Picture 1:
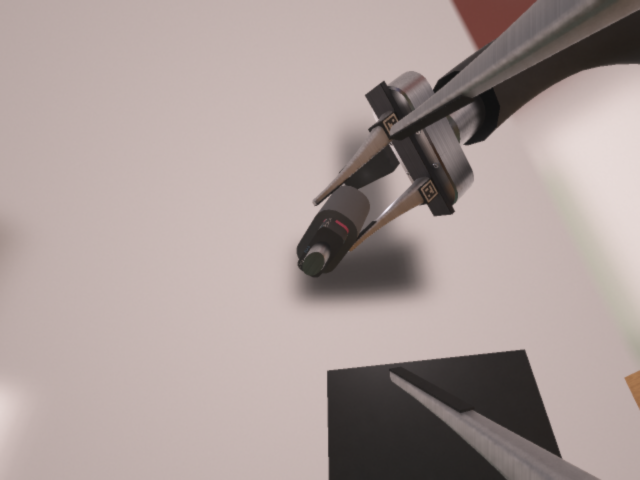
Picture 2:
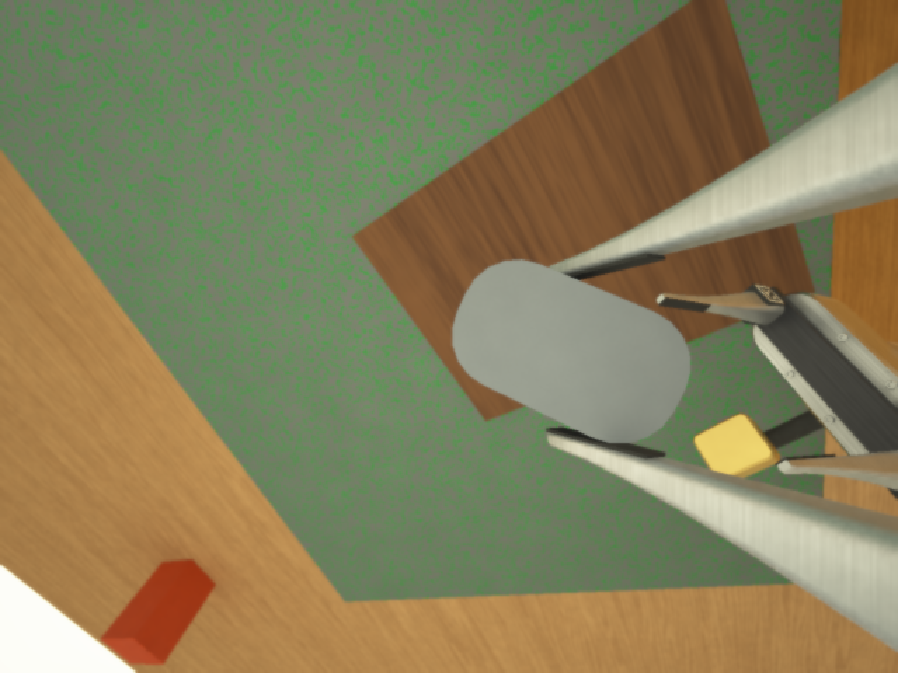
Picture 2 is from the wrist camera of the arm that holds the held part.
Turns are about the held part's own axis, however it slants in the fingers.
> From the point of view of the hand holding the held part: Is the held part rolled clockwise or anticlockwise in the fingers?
clockwise

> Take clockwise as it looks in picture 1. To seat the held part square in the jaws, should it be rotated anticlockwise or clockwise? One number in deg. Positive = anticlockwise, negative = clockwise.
-25.1
